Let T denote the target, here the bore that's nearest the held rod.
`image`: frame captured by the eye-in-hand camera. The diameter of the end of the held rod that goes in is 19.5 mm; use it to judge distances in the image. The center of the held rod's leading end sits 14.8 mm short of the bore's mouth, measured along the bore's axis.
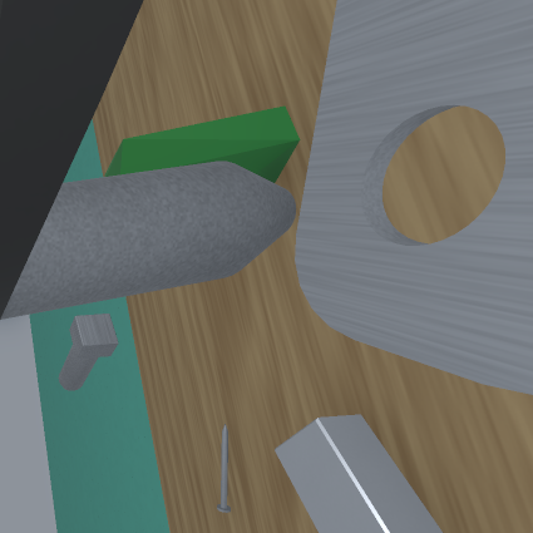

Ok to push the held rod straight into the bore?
No. Swing the held rod's tail end 4° toward the top of the picture and 10° further from the camera, pivoting on its leading end. Shift the held rod 3.5 mm toward the top of the picture and 10.2 mm nearer to the camera. Then guide it straight in.
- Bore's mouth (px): [422, 178]
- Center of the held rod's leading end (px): [272, 212]
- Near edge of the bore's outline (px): [503, 171]
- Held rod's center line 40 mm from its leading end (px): [59, 247]
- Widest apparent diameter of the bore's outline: 161 px
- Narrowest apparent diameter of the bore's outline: 120 px
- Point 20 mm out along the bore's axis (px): [290, 188]
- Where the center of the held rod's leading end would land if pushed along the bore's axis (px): [356, 206]
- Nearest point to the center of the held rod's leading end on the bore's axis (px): [325, 186]
